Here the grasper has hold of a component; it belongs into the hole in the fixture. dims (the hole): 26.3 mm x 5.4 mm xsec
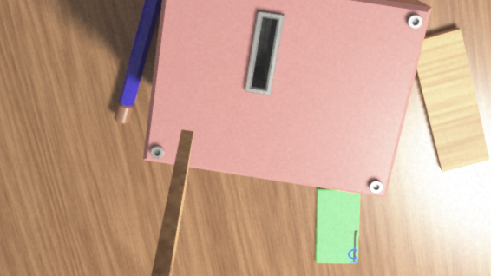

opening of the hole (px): [264, 54]
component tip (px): [183, 163]
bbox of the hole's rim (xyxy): [251, 17, 277, 89]
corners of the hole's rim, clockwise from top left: [262, 17], [277, 19], [265, 89], [251, 87]
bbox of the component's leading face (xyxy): [173, 129, 193, 195]
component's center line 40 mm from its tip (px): [164, 267]
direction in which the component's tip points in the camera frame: [0.04, -0.40, 0.91]
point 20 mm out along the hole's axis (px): [265, 70]
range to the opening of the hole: 19.5 cm
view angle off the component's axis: 38 degrees
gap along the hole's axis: 37.7 mm
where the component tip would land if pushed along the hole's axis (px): [195, 117]
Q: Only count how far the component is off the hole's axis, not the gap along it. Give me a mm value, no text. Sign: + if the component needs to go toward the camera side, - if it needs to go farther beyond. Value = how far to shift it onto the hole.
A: 27.4
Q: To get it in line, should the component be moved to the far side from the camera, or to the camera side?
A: To the camera side, 27.4 mm.
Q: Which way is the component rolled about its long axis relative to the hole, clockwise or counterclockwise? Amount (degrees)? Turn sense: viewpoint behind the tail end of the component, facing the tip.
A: 0 degrees
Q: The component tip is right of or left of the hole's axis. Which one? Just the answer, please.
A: left
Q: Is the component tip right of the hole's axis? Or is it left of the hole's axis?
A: left
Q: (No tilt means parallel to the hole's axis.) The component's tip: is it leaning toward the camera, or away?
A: toward
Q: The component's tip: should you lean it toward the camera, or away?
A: away
